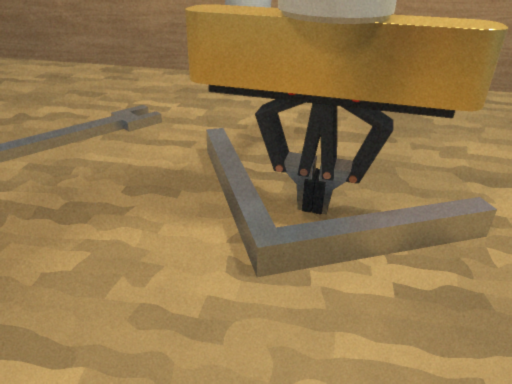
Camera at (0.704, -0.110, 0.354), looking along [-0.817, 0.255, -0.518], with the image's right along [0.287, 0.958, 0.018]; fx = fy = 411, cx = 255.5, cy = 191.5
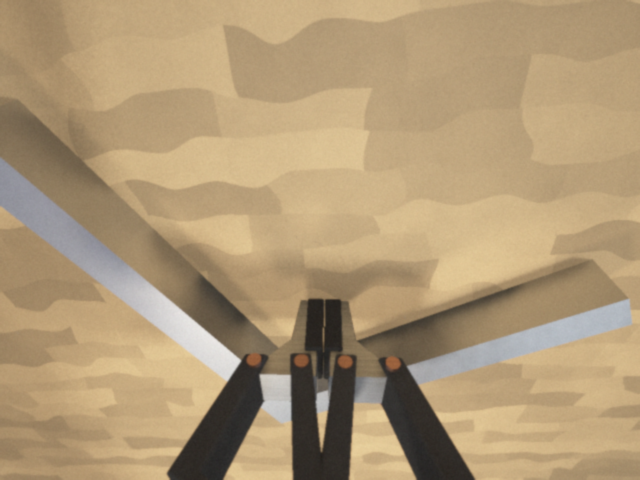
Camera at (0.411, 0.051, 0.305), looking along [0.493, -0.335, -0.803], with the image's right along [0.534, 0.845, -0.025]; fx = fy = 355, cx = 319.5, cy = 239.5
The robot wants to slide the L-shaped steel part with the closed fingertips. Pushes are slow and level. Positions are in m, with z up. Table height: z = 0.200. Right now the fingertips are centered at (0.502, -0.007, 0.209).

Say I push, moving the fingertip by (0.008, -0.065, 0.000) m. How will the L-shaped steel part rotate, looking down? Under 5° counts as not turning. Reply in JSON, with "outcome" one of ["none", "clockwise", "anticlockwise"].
{"outcome": "none"}
